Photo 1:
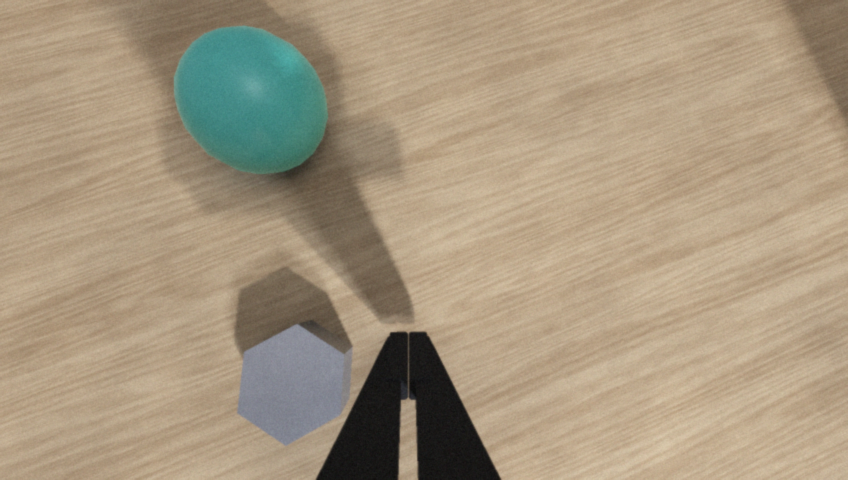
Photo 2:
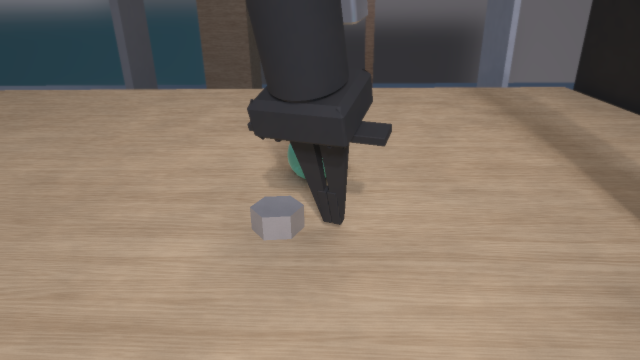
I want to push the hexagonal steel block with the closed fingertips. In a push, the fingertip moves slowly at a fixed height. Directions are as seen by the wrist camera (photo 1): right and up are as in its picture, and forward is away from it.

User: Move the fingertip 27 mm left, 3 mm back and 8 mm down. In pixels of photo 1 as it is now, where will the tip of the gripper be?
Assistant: (338, 362)

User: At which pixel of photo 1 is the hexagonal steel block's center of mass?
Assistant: (300, 376)

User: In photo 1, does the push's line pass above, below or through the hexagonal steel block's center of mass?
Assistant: Through it

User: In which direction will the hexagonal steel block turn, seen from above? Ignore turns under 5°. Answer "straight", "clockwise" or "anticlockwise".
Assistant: straight
